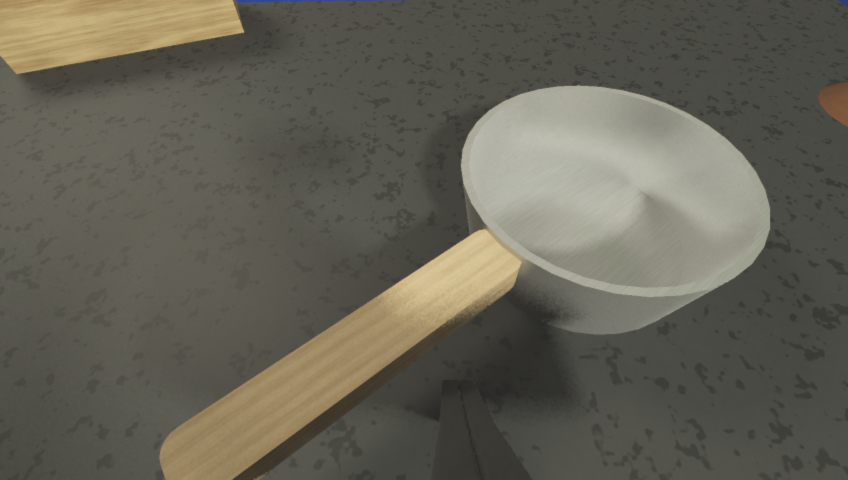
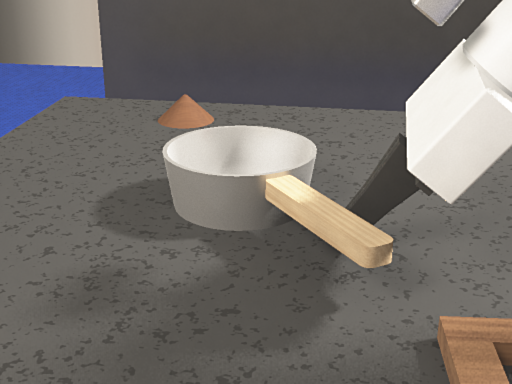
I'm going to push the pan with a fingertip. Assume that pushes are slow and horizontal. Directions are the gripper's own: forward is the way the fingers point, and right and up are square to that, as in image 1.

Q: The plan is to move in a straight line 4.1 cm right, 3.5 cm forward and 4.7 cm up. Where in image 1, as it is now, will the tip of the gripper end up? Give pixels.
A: (542, 272)

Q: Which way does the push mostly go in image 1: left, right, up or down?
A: up

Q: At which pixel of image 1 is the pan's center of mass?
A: (571, 223)

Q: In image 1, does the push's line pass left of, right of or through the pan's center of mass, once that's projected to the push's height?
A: Through it

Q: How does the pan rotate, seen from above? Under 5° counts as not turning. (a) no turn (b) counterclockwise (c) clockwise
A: a

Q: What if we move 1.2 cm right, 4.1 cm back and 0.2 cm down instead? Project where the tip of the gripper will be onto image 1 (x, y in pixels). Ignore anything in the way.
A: (508, 468)
